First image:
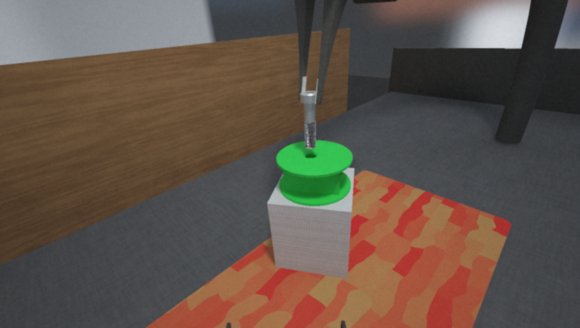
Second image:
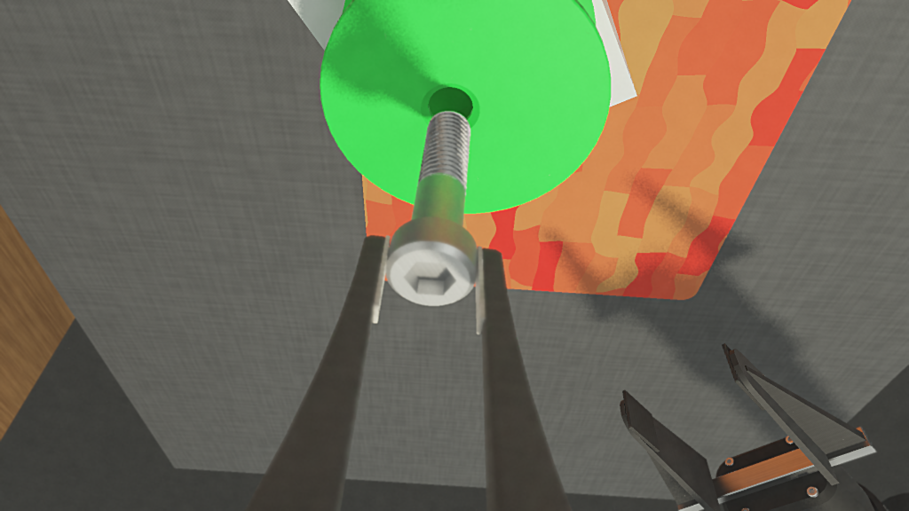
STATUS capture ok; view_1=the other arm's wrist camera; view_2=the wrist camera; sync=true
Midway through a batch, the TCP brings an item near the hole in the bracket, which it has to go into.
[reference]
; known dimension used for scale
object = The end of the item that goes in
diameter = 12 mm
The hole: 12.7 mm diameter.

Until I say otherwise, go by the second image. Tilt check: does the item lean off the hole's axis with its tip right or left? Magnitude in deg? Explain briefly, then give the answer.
Tip at [449, 128]
50 mm back along its center line: [432, 256]
If it were straight, that would be at [437, 263]
The difference has a component of 5.5 px left
At about 4.73 px/mm, that's 5.5 / 4.73 = 1.2 mm
Its tail end leans asin(1.2 / 50) = 1° that way, so its tip points right
Final answer: Right, 1 degree
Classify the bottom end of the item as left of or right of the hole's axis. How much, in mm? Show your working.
Tip at [449, 128], hole at [450, 110]
Gap along the axis ≈ 9.3 mm
Pushed straight in, it lands at [450, 110]
Its miss has a component of 0.4 px right
Scale that way ≈ 3.55 px/mm
Offset = 0.4 / 3.55 = 0.1 mm
Final answer: Right, 0.1 mm
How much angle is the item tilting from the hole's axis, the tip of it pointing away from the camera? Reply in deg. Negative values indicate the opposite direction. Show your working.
If it were straight, the item would be seen about 34° from end-on
It's seen about 32° from end-on
Its tail end leans 34 - 32 = 2° toward the camera, so its tip points away from the camera
Final answer: +2
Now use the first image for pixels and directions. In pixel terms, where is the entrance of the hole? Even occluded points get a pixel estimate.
[310, 154]
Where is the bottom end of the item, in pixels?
[310, 146]
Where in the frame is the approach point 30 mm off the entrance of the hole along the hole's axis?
[309, 128]
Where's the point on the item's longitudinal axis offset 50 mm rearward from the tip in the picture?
[309, 99]
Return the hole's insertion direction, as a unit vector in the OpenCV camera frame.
[0.07, 0.88, 0.48]
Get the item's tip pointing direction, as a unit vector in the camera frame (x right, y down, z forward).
[0.05, 0.90, 0.44]
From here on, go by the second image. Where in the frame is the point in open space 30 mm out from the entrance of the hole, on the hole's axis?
[444, 177]
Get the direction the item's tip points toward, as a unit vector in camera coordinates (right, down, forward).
[0.07, -0.69, 0.72]
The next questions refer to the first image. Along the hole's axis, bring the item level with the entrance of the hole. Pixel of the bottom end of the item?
[310, 154]
